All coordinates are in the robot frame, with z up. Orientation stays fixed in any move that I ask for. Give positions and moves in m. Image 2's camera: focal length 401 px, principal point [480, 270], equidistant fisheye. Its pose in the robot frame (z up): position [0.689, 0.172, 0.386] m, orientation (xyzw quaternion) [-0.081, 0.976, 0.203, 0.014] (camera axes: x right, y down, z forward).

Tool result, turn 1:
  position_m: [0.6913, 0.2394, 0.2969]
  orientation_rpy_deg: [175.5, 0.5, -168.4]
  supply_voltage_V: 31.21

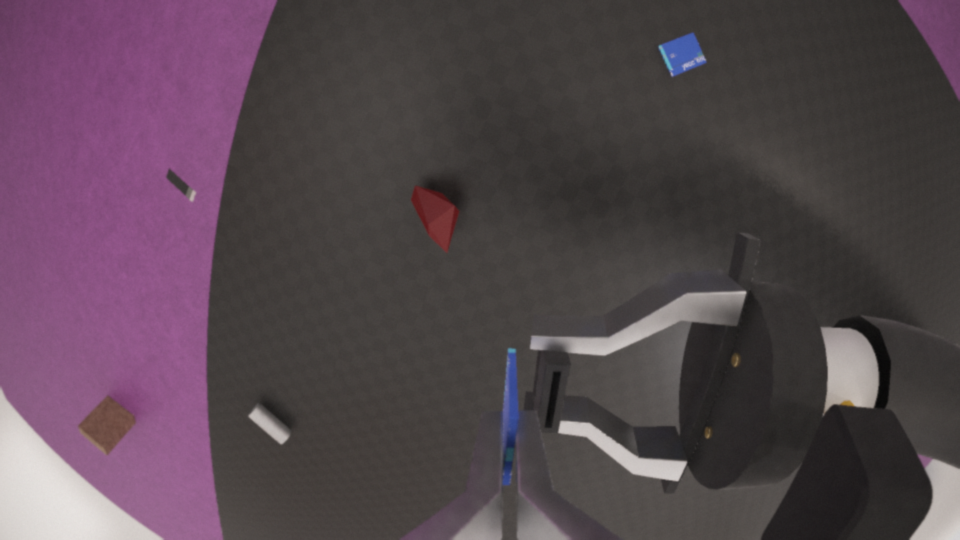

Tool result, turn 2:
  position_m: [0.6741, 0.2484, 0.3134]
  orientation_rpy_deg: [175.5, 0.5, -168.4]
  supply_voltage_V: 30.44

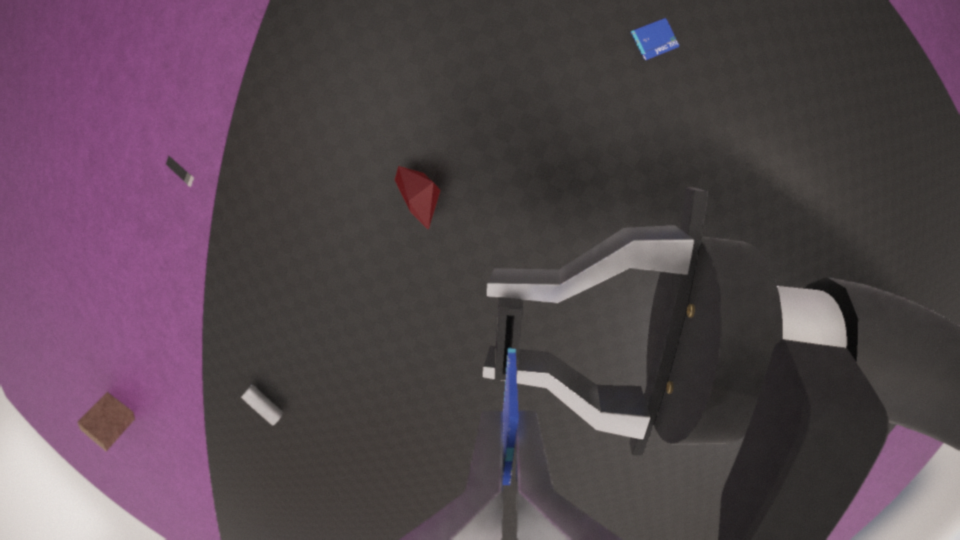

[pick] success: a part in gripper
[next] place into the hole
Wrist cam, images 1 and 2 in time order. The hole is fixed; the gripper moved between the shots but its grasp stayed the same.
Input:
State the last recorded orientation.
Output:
[175.5, 0.5, -168.4]
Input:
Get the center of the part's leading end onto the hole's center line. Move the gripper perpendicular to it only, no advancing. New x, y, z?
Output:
[0.6742, 0.2485, 0.3134]
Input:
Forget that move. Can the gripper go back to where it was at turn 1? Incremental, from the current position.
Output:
[0.0172, -0.0090, -0.0165]
